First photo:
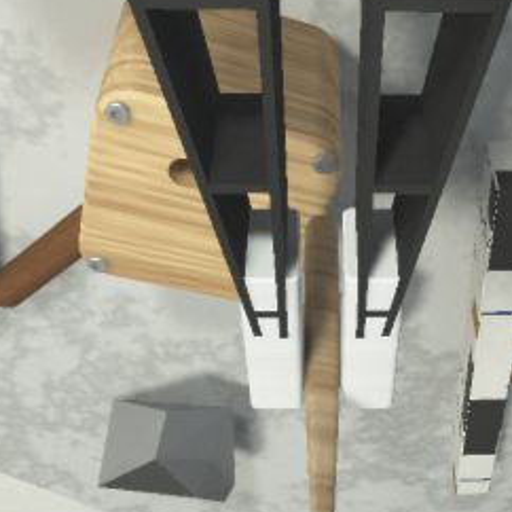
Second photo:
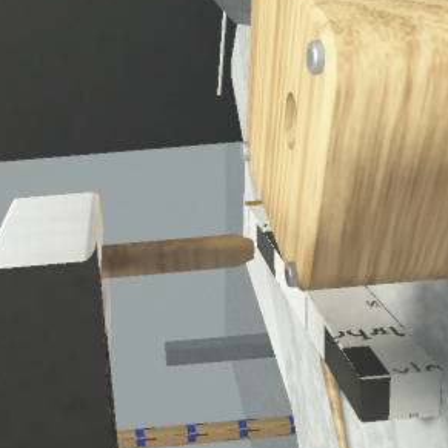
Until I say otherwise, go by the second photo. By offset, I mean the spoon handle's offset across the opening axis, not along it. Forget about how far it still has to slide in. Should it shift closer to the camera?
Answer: Yes
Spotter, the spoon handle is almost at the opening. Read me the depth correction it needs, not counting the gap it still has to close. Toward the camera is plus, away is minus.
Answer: +18.7 mm
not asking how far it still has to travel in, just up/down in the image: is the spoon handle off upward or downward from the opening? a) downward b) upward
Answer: a
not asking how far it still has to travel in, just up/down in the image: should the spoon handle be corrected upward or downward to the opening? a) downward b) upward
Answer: b
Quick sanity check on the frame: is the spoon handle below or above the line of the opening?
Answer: Below
